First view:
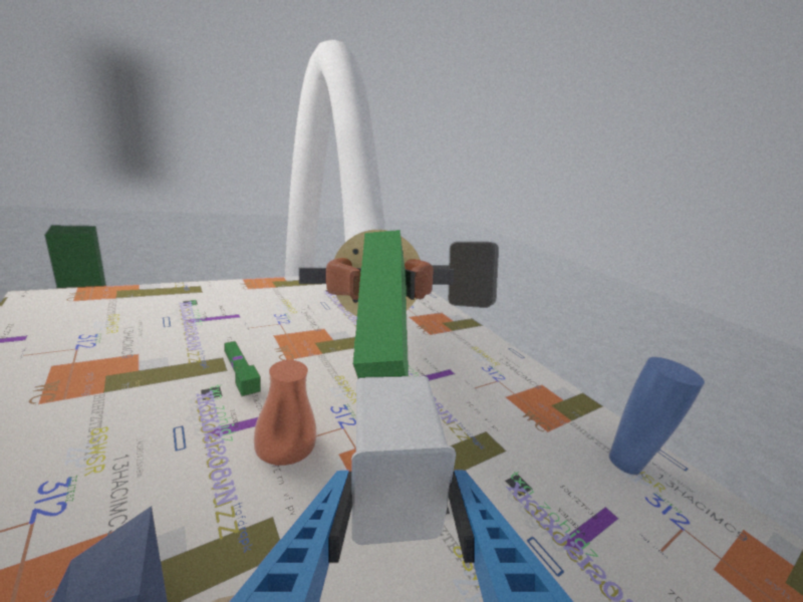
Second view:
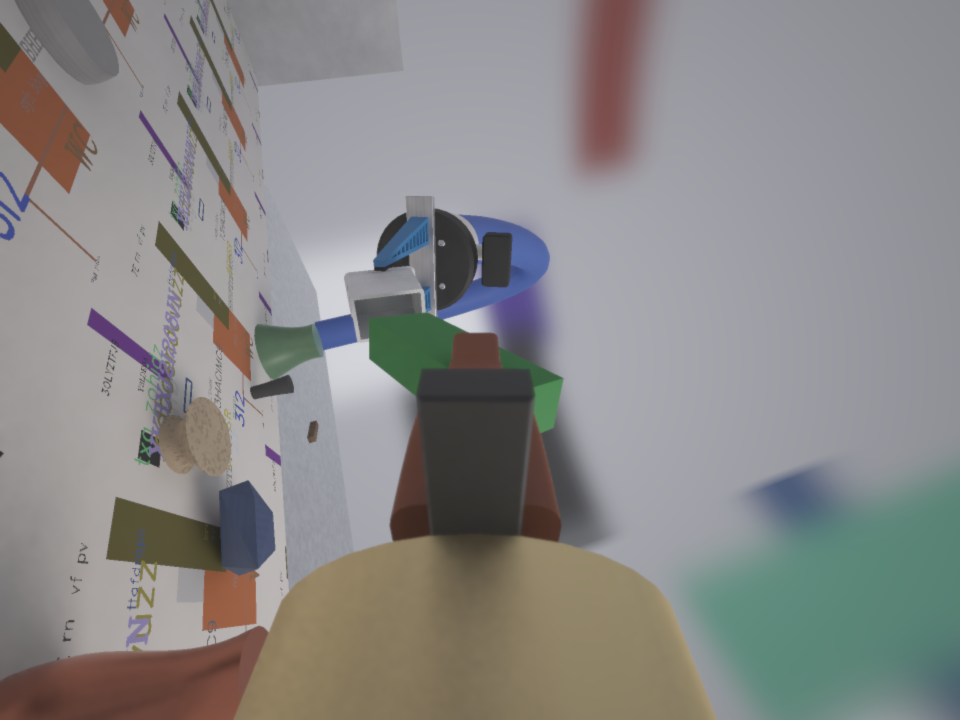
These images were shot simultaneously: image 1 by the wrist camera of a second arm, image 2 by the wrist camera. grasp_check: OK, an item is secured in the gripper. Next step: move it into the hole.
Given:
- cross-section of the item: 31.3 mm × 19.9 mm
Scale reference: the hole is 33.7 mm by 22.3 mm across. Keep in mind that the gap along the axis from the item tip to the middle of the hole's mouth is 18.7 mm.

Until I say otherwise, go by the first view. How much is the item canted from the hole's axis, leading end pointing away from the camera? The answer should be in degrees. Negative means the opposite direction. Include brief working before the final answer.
Leading end at (382, 383)
50 mm back along its center line: (384, 298)
If it were straight, that would be at (376, 324)
The difference has a component of 28.3 px toward the camera
At about 1.67 px/mm, that's 28.3 / 1.67 = 16.9 mm
Its back end leans asin(16.9 / 50) = 20° that way, so its leading end points away from the camera
So: 20

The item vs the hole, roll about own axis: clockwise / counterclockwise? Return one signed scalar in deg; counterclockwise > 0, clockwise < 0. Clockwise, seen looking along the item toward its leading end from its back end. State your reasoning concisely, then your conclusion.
Across its leading end, its midline runs from (359, 384) to (406, 381)
Matched to the hole, that would run from (359, 382) to (406, 383)
So it's rolled about 10° clockwise
So: -10

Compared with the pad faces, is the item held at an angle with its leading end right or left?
Left

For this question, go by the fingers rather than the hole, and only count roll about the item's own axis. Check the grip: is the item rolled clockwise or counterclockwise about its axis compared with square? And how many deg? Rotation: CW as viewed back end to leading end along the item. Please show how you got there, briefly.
Across its leading end, its midline runs from (359, 384) to (406, 381)
Square in the fingers, that would run from (359, 382) to (406, 383)
So it's rolled about 11° clockwise
So: Clockwise, 11°

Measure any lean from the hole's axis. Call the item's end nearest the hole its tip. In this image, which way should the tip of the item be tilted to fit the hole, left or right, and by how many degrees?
Right, 7 degrees

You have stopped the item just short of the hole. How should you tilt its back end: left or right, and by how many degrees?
Left, 7°

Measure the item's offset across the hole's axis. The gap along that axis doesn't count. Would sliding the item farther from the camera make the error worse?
No

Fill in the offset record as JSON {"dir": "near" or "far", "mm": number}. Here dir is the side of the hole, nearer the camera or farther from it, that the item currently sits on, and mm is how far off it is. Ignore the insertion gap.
{"dir": "near", "mm": 1.6}
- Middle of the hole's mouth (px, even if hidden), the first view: (390, 417)
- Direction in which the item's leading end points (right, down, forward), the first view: [0.01, 0.72, -0.69]
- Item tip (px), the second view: (399, 334)
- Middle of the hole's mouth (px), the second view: (390, 316)
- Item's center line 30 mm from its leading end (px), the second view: (433, 355)
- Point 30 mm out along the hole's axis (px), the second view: (399, 343)
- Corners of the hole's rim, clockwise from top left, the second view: (353, 300), (420, 292), (423, 330), (360, 339)
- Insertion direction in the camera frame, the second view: [-0.31, -0.51, 0.80]
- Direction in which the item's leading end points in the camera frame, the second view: [-0.62, -0.35, 0.70]
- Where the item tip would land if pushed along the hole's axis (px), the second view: (393, 318)
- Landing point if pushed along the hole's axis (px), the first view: (386, 414)

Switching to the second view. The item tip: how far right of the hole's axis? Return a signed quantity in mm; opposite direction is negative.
1.1

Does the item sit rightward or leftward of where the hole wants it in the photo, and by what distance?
Rightward, 1.1 mm
